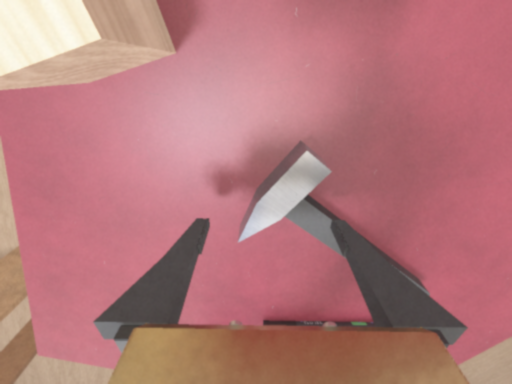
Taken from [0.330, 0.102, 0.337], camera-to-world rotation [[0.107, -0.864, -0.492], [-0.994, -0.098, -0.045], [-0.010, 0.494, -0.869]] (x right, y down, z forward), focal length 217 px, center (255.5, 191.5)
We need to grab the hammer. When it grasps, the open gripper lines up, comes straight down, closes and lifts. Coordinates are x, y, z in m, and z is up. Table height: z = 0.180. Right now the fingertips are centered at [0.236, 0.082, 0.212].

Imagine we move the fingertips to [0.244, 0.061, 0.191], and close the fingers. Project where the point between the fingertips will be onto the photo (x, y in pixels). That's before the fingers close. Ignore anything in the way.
[297, 200]

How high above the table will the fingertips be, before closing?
0.011 m

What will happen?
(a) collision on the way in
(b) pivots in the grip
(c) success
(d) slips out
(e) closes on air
c

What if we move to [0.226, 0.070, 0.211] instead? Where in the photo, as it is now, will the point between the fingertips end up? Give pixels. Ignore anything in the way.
[284, 234]

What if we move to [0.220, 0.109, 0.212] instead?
[232, 236]

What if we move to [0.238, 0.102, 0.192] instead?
[245, 202]

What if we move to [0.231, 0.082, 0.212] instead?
[269, 227]

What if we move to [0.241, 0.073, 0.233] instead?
[287, 238]

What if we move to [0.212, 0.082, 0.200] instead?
[265, 236]
